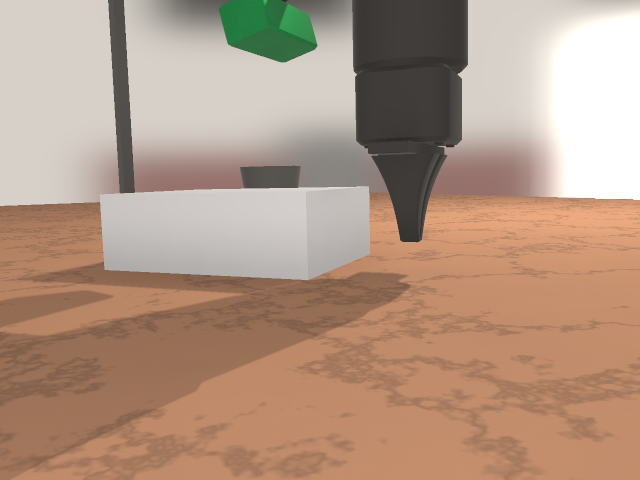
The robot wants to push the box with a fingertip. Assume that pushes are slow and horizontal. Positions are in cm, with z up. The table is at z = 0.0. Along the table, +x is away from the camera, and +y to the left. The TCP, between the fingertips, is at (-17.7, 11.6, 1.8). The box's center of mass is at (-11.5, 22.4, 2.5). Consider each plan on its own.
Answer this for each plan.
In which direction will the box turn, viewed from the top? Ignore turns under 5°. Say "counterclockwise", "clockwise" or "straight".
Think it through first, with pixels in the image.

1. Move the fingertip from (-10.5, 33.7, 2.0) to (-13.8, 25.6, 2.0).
Center of mass: (243, 226)
Path: (88, 235) to (190, 237)
Looking along the push, its line passes 3.3 cm right of the center of mass.
Pushing on the right turns it counterclockwise.
Answer: counterclockwise

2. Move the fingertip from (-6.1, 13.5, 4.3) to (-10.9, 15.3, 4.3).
Center of mass: (243, 226)
Path: (364, 195) to (343, 198)
Looking along the push, its line passes 6.4 cm left of the center of mass.
Pushing on the left turns it clockwise.
Answer: clockwise

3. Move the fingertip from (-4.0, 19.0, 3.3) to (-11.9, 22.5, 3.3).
Center of mass: (243, 226)
Path: (295, 207) to (239, 214)
The line of the push goes through the center of mass.
That leaves almost no lever to turn it.
Answer: straight
